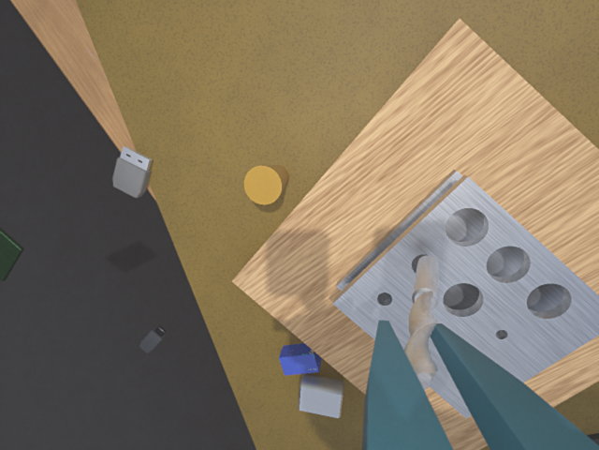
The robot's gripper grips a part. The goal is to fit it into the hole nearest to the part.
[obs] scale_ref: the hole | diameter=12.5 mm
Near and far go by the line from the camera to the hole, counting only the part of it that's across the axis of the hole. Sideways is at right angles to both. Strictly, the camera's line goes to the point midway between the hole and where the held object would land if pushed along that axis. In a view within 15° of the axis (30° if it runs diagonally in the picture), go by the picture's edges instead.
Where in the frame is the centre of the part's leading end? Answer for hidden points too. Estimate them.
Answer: (428, 264)
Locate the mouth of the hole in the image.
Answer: (423, 265)
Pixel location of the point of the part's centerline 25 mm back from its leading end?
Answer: (426, 283)
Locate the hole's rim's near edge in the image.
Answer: (419, 255)
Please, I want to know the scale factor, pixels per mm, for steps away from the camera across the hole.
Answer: 1.7
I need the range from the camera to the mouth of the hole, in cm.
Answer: 19.9 cm
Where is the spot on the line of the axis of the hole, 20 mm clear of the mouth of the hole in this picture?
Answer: (429, 281)
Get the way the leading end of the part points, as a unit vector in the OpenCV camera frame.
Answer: [0.37, -0.26, 0.89]
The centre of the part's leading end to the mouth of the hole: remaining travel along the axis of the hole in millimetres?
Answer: 10.6 mm
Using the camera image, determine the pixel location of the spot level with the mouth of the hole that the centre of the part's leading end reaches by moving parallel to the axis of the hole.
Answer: (424, 256)
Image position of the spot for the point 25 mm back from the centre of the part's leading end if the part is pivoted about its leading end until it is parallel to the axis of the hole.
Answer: (437, 285)
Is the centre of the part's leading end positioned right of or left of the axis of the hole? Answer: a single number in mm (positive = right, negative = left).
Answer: 2.5
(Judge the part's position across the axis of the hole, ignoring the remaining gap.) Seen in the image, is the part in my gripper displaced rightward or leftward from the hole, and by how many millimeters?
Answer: Rightward, 2.5 mm
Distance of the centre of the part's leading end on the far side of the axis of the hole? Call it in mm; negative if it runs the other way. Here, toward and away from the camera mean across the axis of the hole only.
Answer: -4.6
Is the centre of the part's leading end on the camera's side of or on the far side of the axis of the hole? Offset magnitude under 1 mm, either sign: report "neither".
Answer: Camera's side
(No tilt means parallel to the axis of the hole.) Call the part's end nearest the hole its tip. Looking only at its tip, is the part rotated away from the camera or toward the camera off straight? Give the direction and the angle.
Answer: Away from the camera, 6°
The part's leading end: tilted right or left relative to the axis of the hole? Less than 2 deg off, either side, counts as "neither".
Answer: Right
